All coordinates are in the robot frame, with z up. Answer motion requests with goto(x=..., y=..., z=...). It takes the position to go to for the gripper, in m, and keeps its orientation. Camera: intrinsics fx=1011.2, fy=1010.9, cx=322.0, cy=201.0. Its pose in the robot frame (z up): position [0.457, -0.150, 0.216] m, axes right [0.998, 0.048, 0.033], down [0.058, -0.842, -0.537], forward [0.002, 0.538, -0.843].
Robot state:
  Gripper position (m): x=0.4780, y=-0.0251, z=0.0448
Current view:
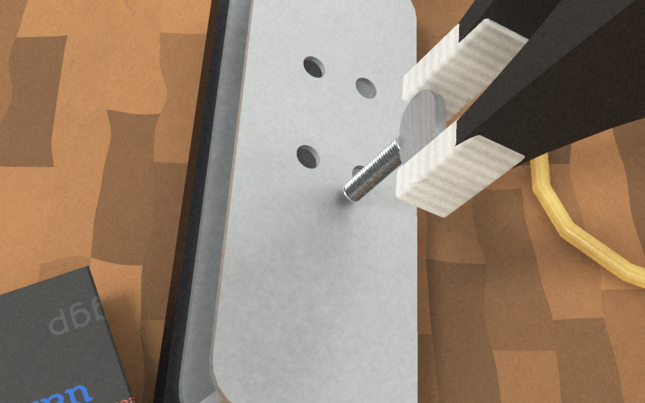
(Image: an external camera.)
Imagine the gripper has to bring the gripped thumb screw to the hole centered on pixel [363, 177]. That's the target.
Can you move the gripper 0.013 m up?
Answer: goto(x=0.4780, y=-0.0251, z=0.0578)
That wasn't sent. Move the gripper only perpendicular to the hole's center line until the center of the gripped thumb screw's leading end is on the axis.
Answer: goto(x=0.4813, y=-0.0187, z=0.0430)
